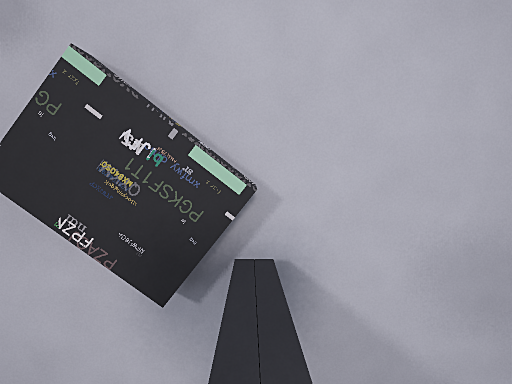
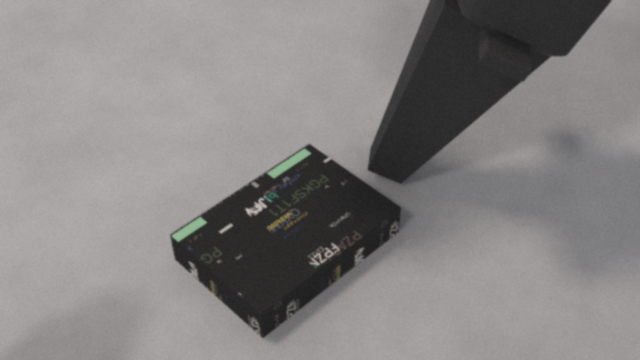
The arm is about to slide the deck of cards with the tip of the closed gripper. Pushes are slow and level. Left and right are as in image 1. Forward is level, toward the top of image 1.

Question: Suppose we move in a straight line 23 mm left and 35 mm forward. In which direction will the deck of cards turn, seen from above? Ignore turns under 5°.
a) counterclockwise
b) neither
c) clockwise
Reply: a

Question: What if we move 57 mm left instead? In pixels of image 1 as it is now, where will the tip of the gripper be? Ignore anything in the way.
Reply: (114, 274)

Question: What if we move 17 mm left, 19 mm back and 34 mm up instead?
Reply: (205, 368)
